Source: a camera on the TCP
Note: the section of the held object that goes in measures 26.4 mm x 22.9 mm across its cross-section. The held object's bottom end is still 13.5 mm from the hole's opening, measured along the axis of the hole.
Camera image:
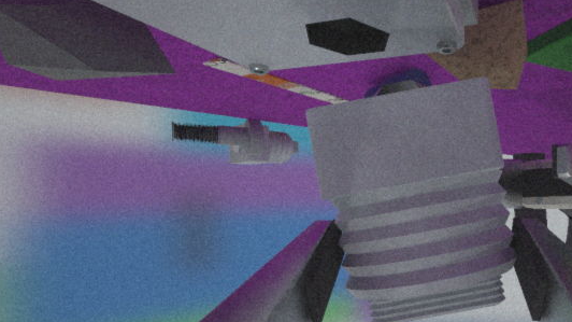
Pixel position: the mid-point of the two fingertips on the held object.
[427, 235]
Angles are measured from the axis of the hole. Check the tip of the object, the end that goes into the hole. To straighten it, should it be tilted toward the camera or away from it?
Toward the camera
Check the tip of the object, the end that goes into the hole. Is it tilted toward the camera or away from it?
Away from it
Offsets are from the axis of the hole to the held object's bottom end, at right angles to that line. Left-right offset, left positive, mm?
-15.7 mm
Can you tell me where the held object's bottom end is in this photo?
[399, 90]
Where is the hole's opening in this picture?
[348, 39]
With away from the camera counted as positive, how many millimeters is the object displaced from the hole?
5.3 mm
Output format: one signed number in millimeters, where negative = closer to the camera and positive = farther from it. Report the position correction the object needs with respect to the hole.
-5.3
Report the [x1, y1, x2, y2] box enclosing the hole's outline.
[305, 18, 389, 55]
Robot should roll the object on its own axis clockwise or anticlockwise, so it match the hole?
anticlockwise
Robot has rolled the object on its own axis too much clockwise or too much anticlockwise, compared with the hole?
clockwise
